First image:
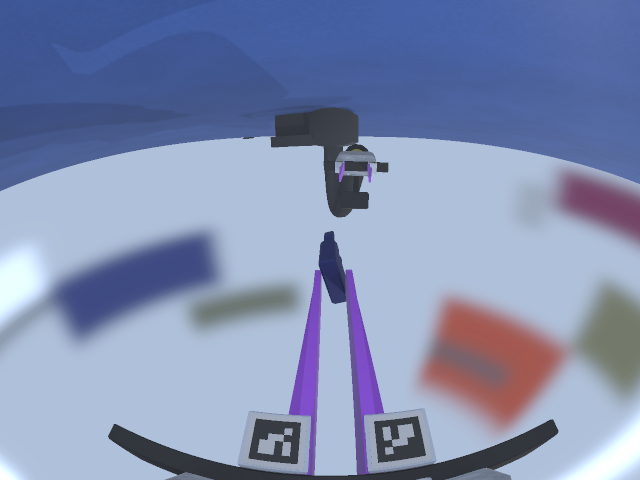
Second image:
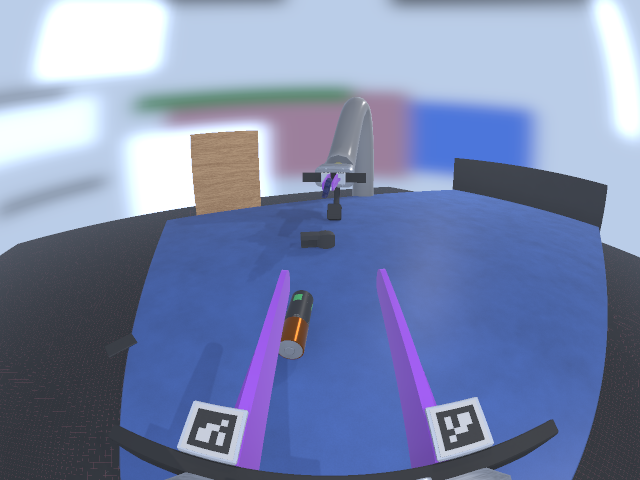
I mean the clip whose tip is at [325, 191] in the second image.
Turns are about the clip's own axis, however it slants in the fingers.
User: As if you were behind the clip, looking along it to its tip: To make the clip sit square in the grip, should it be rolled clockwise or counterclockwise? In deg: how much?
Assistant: 15° clockwise
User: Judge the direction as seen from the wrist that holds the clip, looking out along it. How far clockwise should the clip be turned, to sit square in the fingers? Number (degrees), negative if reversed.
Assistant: 15
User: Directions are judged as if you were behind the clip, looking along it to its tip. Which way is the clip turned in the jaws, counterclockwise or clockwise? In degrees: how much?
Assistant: 15° counterclockwise
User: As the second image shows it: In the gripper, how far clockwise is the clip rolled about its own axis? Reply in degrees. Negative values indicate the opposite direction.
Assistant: 15
